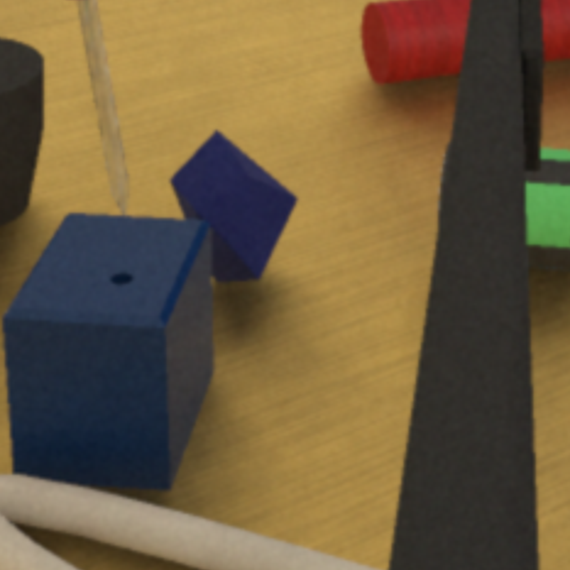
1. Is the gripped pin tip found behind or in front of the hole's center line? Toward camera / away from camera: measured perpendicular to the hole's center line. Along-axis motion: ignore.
in front

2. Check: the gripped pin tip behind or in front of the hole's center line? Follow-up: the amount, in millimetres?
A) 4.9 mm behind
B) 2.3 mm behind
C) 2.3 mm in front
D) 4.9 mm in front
D

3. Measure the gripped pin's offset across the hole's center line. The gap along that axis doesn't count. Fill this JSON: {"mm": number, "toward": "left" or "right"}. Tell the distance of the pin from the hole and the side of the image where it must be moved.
{"mm": 0.8, "toward": "left"}

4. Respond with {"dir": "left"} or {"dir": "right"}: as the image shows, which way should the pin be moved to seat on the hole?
{"dir": "left"}

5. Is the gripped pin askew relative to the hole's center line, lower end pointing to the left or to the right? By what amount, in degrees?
right, 7°

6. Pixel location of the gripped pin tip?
(125, 215)

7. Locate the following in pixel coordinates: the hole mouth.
(121, 278)

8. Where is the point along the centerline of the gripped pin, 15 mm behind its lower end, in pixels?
(107, 113)

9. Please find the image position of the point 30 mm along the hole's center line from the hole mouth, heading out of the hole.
(113, 79)

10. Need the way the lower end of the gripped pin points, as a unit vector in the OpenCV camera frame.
[0.09, 0.94, 0.32]

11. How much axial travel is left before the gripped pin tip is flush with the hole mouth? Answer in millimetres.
12.3 mm

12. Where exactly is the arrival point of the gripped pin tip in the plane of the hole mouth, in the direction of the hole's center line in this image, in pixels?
(128, 296)

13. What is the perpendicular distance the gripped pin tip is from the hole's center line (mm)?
5.0 mm

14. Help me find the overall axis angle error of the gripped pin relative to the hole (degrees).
7°
